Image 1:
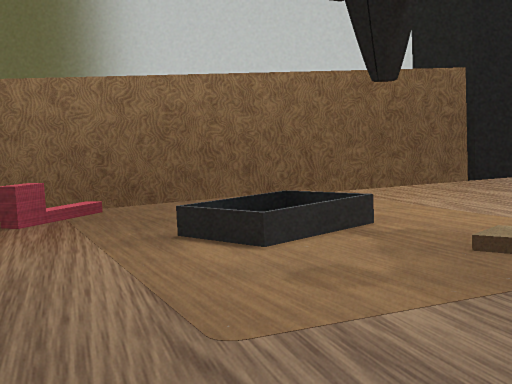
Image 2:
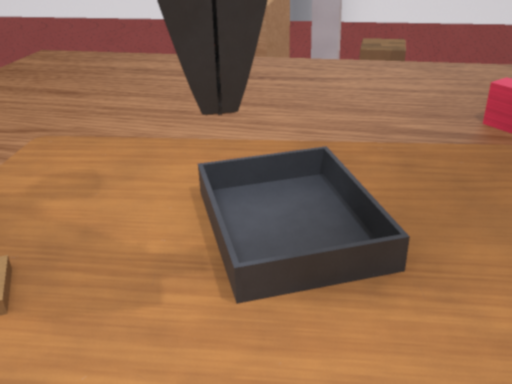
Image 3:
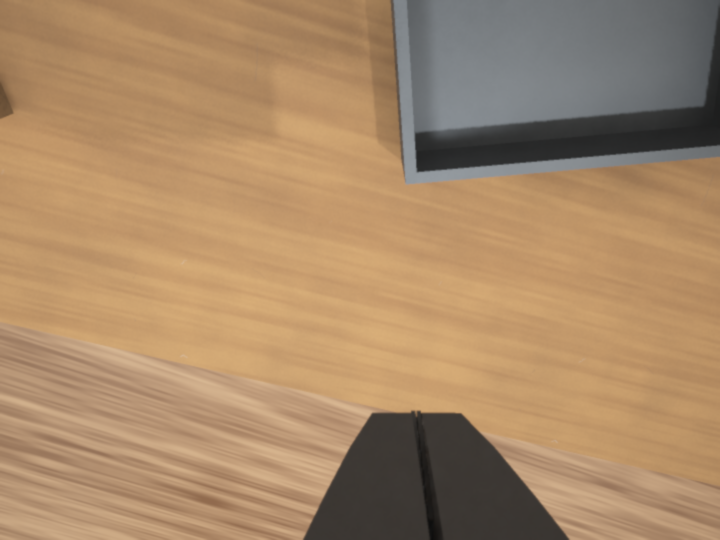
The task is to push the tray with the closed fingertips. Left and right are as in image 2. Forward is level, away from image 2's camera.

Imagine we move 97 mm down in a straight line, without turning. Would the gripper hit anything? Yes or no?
No
